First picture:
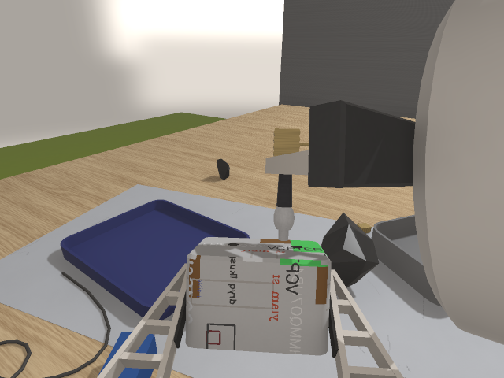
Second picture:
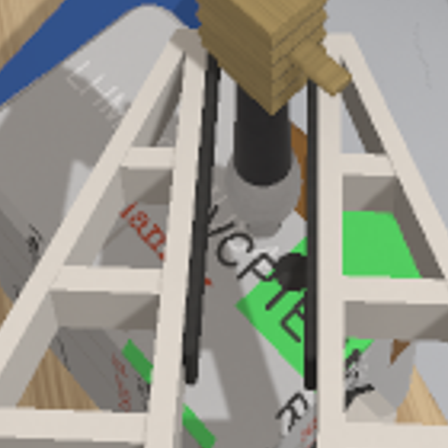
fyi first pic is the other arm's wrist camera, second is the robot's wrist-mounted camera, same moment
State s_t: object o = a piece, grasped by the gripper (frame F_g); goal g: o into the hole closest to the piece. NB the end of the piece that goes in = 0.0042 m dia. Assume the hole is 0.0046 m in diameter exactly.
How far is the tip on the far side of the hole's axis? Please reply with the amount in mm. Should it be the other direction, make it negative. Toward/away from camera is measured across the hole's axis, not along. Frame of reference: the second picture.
4.5

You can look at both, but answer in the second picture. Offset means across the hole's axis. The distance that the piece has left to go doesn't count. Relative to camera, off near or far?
Far

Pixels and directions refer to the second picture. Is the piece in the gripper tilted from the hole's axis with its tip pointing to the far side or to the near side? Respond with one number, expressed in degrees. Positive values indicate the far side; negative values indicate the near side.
0

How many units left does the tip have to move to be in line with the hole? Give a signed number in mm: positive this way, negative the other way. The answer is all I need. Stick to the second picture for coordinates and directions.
-3.5

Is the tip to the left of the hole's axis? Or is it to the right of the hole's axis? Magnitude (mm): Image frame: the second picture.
3.5 mm left
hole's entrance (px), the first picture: [296, 247]
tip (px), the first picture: [283, 239]
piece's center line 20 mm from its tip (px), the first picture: [284, 192]
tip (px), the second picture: [263, 222]
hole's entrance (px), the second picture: [293, 271]
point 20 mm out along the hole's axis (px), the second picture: [295, 182]
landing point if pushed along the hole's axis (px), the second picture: [263, 233]
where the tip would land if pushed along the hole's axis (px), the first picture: [283, 246]
